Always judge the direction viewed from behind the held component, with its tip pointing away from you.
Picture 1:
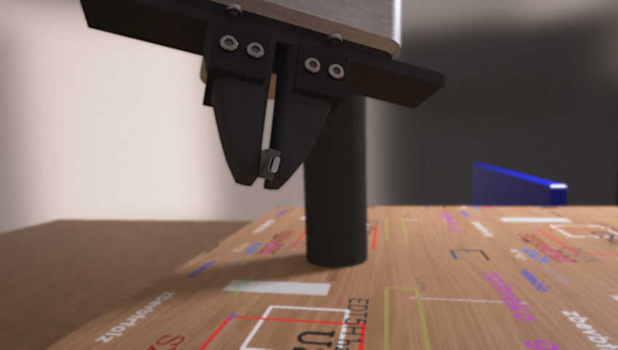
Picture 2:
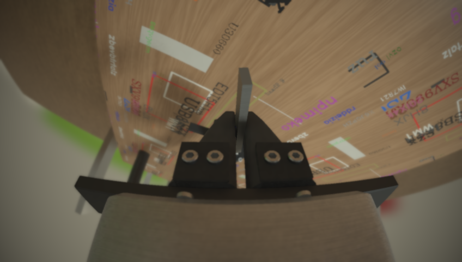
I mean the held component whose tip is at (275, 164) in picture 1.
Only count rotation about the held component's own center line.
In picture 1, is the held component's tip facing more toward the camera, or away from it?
Toward
